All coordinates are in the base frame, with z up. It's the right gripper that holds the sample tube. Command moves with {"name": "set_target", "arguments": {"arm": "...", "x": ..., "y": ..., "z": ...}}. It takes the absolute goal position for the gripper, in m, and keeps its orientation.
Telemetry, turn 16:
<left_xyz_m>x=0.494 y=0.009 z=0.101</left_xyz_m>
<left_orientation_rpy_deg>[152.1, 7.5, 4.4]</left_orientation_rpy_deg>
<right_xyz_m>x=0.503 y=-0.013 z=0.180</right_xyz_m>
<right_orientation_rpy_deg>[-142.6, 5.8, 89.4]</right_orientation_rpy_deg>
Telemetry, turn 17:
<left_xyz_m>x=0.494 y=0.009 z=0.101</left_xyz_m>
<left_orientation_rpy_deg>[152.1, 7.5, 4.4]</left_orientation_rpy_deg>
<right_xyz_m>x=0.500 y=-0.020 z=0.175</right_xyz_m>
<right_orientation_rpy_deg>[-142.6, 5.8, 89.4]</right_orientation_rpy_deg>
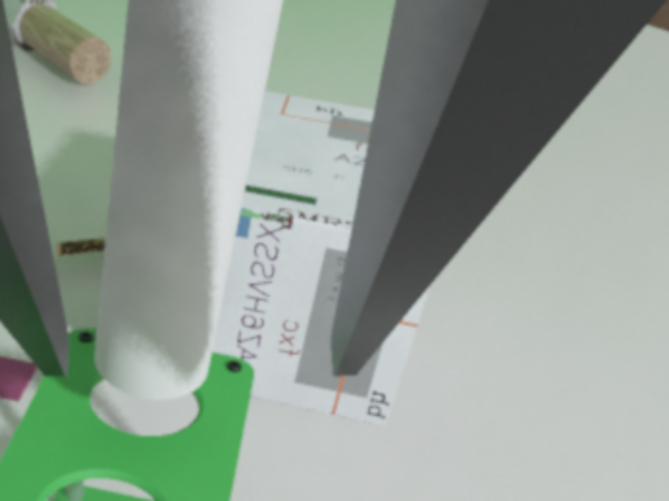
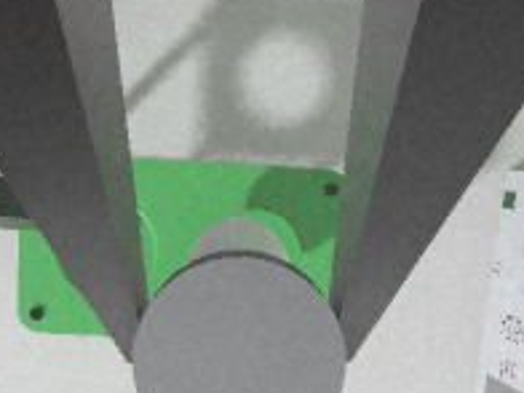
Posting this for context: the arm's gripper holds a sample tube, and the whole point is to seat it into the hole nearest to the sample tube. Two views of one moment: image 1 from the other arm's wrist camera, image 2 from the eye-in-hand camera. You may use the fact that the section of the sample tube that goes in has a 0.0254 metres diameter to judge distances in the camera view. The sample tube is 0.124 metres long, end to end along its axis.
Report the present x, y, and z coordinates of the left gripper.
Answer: x=0.494 y=0.009 z=0.101
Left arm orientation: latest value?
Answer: [152.1, 7.5, 4.4]
